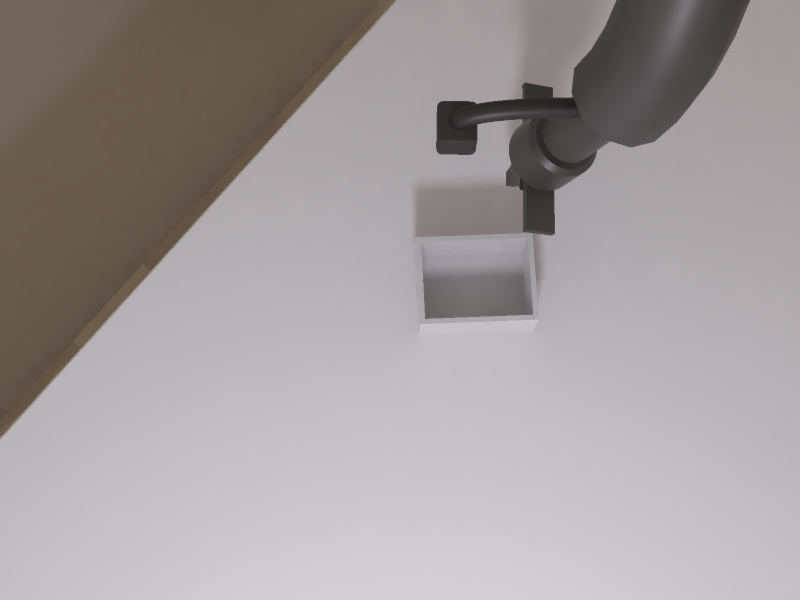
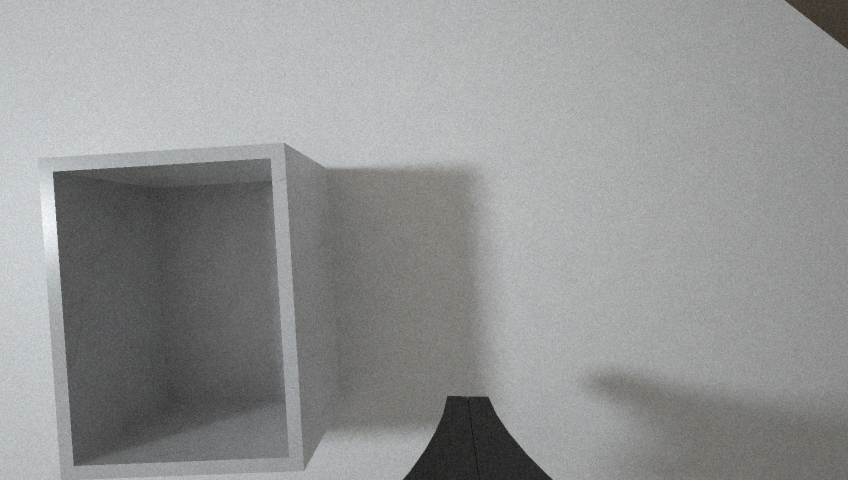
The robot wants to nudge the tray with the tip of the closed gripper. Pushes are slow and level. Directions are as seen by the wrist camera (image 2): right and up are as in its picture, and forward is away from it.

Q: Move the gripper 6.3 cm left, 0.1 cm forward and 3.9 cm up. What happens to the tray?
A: It slides, and turns counterclockwise by about 15° (seen from above).

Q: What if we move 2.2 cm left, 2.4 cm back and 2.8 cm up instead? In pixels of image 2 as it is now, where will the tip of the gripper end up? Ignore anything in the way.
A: (381, 323)

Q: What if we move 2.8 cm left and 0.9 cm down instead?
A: (371, 433)

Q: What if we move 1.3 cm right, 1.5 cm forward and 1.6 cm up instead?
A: (502, 337)

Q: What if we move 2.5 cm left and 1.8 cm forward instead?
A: (387, 381)

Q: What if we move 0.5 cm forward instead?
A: (465, 397)

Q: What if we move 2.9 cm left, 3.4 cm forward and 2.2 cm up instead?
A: (379, 307)
